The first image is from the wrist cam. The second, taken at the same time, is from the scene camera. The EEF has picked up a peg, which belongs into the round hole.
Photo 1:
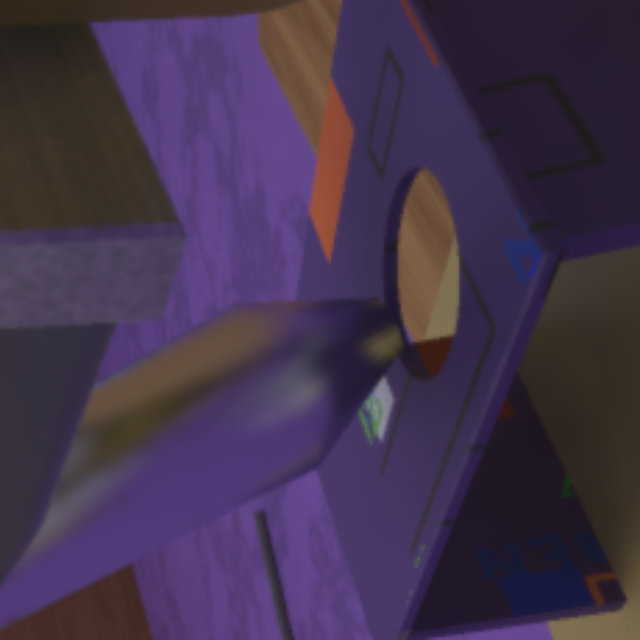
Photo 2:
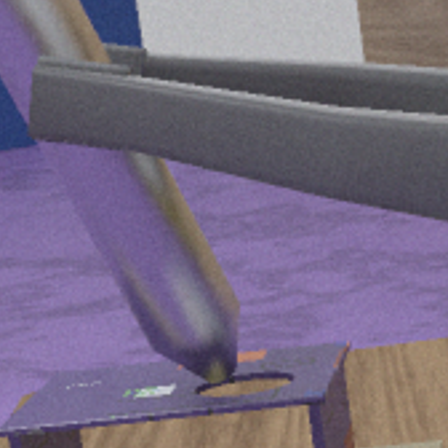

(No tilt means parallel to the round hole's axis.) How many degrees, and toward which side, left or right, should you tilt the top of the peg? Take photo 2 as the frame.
20 degrees, right

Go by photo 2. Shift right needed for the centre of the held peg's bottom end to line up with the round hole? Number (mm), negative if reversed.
5.1

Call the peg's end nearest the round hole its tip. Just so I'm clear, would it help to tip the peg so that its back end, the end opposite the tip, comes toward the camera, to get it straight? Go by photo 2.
No

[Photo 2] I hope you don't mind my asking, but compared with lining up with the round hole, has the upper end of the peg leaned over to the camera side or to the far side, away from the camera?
Camera side

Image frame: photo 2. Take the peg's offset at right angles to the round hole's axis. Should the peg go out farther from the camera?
Yes

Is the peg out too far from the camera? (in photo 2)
No
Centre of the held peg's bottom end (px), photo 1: (389, 324)
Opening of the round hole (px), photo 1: (417, 277)
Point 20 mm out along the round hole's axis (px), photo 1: (252, 312)
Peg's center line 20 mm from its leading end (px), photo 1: (240, 405)
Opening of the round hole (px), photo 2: (244, 383)
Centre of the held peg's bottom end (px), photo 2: (223, 375)
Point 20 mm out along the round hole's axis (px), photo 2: (233, 306)
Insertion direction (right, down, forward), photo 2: [0.12, 0.96, 0.25]
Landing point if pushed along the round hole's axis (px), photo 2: (225, 387)
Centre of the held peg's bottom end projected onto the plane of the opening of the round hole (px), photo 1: (415, 319)

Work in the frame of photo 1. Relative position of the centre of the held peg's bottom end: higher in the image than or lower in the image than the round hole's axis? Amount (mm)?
5.0 mm lower

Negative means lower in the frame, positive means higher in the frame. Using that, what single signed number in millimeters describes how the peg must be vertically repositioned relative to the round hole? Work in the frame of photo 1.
+5.0 mm
